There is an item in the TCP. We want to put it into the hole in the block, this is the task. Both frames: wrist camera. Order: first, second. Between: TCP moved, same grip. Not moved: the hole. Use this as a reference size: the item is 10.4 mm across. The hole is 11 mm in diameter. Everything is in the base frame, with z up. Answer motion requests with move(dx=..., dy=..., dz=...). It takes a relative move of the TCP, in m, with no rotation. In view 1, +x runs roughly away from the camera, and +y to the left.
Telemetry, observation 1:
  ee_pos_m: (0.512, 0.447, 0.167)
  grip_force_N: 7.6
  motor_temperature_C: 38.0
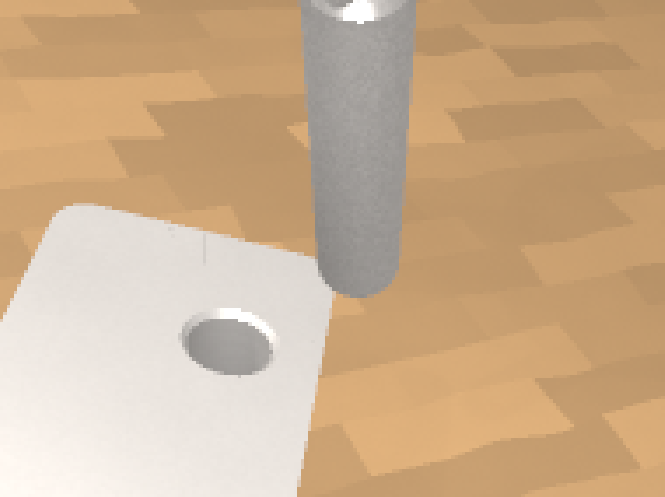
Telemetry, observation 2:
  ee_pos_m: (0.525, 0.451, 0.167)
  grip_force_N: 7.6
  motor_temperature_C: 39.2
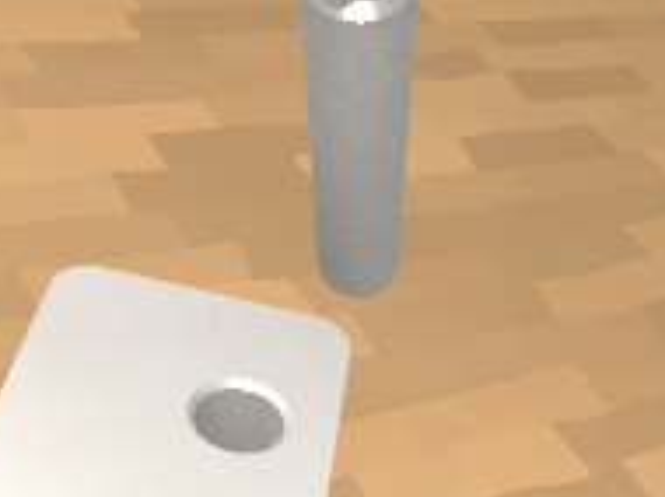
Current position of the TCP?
(0.525, 0.451, 0.167)
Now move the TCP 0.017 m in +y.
move(dx=0.000, dy=0.017, dz=0.000)
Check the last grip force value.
7.6 N
